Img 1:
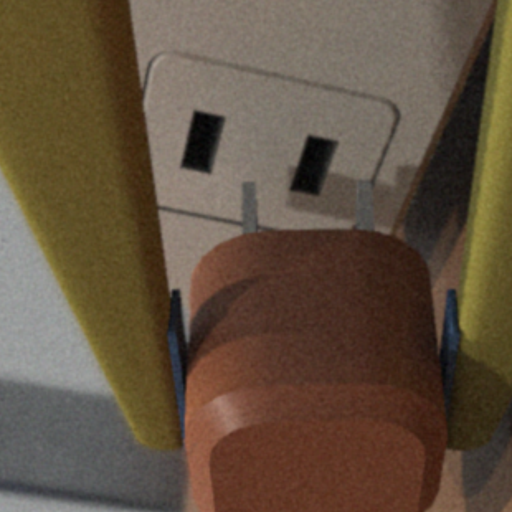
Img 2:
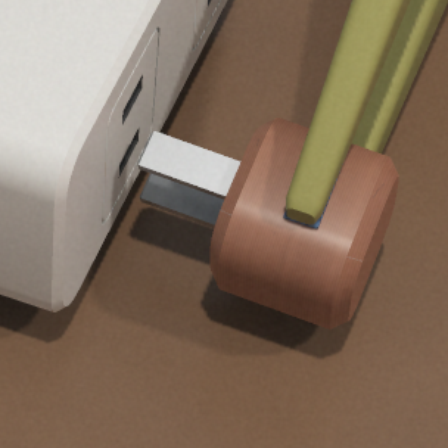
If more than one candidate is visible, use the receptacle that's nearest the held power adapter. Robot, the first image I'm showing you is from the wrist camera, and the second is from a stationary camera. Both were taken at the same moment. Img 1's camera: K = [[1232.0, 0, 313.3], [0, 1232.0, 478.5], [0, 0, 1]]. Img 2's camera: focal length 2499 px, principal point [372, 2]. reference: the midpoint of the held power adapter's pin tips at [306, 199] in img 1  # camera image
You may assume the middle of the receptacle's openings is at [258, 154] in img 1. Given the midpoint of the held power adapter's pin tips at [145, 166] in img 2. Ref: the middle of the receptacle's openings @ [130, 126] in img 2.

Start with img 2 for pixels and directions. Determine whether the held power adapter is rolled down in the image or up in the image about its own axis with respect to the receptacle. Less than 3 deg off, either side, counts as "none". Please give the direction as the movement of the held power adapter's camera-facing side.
down
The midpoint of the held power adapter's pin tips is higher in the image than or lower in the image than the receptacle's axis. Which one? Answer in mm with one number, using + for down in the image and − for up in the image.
5.2
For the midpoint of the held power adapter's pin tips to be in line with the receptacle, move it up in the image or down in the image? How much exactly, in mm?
up, 5.2 mm
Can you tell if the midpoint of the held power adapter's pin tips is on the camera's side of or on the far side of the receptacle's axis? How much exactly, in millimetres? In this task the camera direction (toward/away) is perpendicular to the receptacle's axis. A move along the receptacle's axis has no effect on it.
far side, 3.6 mm
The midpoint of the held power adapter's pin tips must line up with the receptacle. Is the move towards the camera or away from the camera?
towards
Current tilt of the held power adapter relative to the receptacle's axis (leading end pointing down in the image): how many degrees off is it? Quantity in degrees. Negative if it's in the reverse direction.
-2
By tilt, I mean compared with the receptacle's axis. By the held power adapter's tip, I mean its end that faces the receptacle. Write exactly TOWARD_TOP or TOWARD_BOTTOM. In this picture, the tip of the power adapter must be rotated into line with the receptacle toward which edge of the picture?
TOWARD_BOTTOM
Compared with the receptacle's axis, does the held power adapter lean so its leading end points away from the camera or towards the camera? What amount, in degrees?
towards, 1 deg
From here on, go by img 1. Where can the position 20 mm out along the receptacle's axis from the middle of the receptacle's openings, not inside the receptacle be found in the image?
[253, 286]
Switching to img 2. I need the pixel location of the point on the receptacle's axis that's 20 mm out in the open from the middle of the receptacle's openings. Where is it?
[250, 164]
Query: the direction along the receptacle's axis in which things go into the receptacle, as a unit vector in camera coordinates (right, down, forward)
[-0.95, -0.29, 0.13]
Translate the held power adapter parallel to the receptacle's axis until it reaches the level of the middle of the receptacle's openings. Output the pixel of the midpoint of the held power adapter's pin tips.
[124, 159]
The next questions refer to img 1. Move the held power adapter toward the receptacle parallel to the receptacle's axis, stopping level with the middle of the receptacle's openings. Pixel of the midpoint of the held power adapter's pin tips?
[306, 178]
